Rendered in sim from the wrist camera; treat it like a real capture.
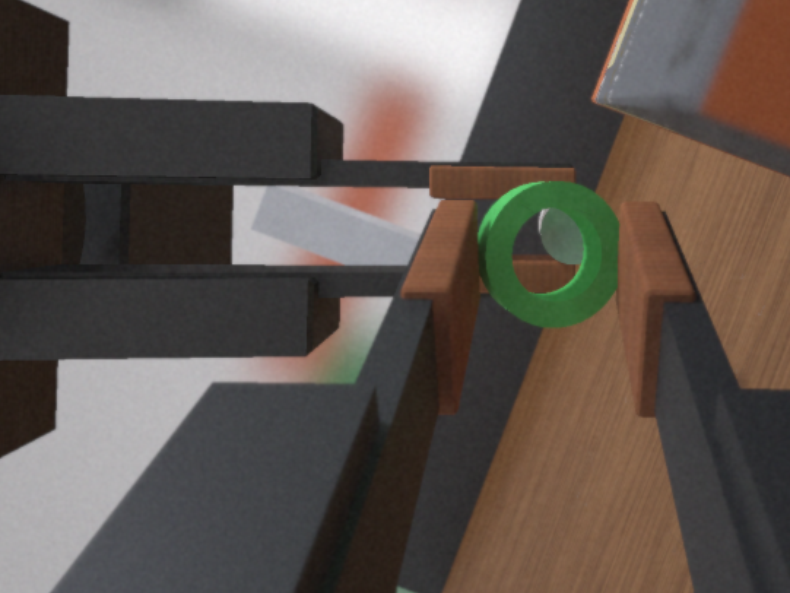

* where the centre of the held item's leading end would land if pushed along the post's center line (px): (544, 247)
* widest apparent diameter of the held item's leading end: 136 px
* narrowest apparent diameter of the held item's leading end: 129 px
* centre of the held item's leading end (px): (542, 249)
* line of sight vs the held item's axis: 17.2°

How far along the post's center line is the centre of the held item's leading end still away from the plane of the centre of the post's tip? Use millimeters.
Can't tell exactly when looking along the axis: probably 0 to 12 mm. A look from the side would help.
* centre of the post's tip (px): (573, 231)

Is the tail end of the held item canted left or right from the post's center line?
right

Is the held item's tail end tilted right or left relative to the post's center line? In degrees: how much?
right, 18.4°

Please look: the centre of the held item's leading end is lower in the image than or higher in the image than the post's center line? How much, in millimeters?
lower, 3.1 mm

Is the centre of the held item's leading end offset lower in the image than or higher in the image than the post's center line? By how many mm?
lower, 3.1 mm

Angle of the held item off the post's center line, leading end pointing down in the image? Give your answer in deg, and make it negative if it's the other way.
-1.3
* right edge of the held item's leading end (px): (605, 248)
